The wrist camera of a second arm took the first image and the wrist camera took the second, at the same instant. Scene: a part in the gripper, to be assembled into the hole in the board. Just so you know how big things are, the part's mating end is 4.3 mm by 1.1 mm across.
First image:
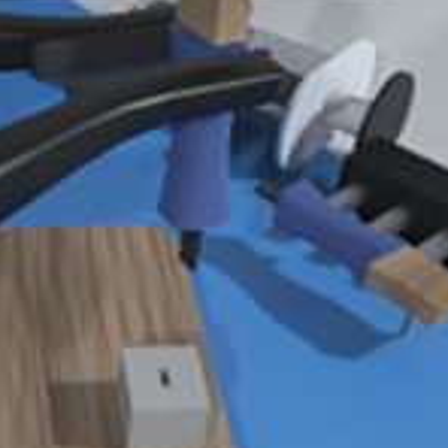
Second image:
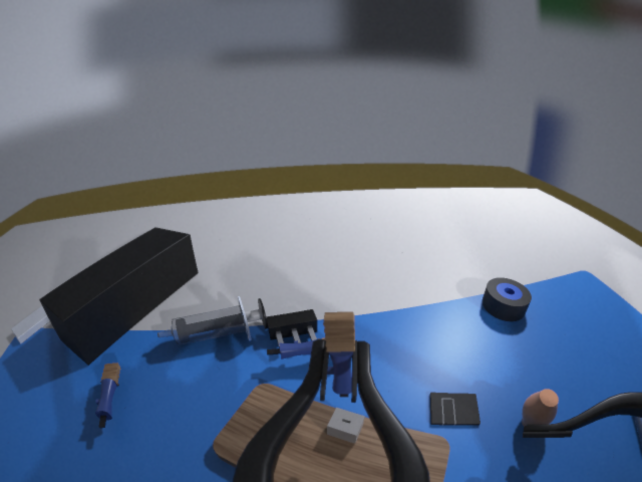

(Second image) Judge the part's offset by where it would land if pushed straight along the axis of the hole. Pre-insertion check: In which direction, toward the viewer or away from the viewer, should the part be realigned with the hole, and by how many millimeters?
Toward the viewer, 3 mm

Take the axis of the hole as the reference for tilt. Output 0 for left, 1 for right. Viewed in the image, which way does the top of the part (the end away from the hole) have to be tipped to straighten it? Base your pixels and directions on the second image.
1

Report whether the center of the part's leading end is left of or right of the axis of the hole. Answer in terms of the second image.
left

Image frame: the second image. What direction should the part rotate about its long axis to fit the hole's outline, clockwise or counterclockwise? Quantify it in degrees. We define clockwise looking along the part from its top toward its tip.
Unclear from this view: probably between 46.0° clockwise and 15.0° clockwise. I'd look again from closer, or from another side.

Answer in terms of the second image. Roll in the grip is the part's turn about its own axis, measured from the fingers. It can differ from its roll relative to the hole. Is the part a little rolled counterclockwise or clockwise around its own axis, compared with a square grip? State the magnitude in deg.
Hard to tell from this view: somewhere between 22.0° clockwise and 9.0° counterclockwise. I'd look again from closer, or from another side.

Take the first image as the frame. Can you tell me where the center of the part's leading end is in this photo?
x=187, y=265

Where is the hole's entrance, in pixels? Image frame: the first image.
x=164, y=377

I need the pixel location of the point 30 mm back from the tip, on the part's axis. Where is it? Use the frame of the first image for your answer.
x=206, y=73

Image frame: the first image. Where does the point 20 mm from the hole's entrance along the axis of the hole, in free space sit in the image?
x=179, y=279

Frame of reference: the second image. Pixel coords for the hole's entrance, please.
x=346, y=421

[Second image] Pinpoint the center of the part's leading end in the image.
x=344, y=396

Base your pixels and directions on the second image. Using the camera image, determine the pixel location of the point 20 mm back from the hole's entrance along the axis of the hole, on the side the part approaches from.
x=348, y=401

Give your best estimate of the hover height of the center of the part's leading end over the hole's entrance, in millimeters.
21 mm

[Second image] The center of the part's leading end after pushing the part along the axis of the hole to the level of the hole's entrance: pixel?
x=342, y=416

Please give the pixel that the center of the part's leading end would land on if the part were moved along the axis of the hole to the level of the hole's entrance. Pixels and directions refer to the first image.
x=172, y=366

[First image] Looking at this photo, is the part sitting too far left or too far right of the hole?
It's sitting too far right.
